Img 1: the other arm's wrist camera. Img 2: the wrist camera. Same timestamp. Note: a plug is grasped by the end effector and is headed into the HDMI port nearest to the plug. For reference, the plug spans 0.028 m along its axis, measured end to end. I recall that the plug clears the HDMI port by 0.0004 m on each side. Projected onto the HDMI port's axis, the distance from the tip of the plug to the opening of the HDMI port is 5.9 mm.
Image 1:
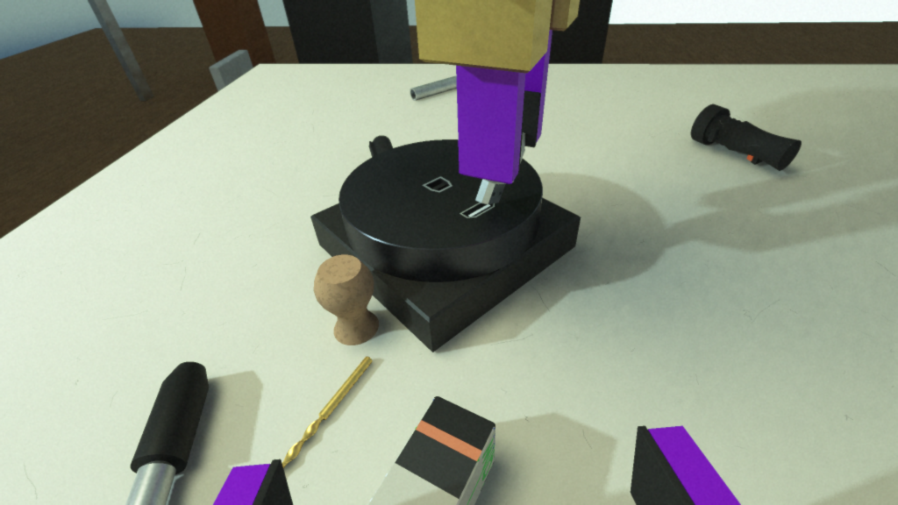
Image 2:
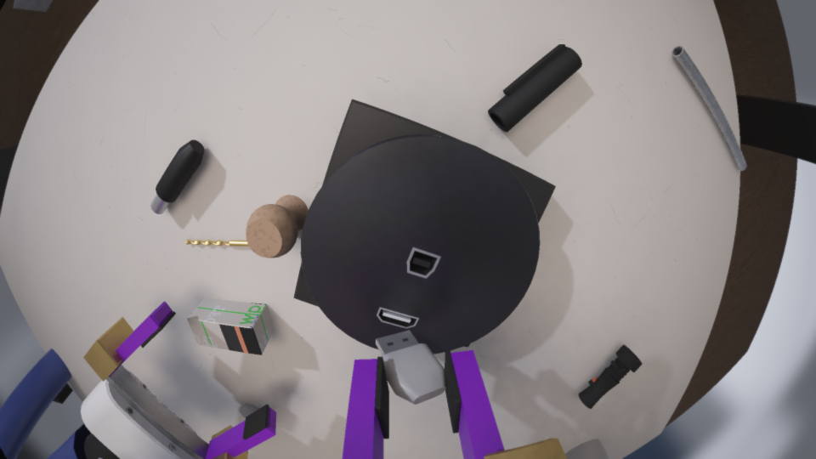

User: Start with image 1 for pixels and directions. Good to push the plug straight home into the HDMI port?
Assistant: No. Swing the plug's back end 19 degrees left and 20 degrees to the near side, pivoting on its tip. Roll it 14 degrees clockwise, as seen from its back end. Shift the plug 3.5 mm left and 3.7 mm to the far side. Then slide it straight in.
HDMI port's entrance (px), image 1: [479, 208]
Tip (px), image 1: [488, 201]
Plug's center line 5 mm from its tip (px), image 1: [492, 189]
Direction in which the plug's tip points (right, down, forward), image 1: [-0.31, 0.89, 0.35]
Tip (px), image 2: [392, 337]
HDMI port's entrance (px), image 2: [396, 319]
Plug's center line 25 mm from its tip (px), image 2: [425, 388]
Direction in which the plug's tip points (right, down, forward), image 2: [-0.48, -0.45, 0.75]
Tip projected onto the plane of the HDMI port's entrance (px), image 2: [392, 328]
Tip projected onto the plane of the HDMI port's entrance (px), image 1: [488, 214]
